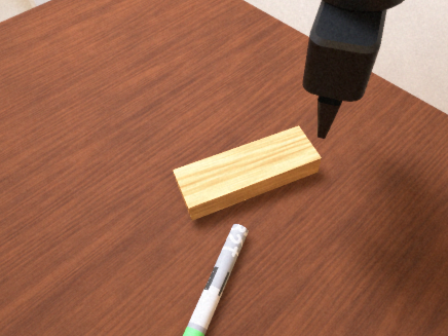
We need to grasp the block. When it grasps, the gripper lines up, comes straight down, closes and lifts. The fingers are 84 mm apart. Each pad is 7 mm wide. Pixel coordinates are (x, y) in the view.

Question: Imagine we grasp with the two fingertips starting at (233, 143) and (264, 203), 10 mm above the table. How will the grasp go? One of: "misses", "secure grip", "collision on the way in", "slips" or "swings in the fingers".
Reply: secure grip
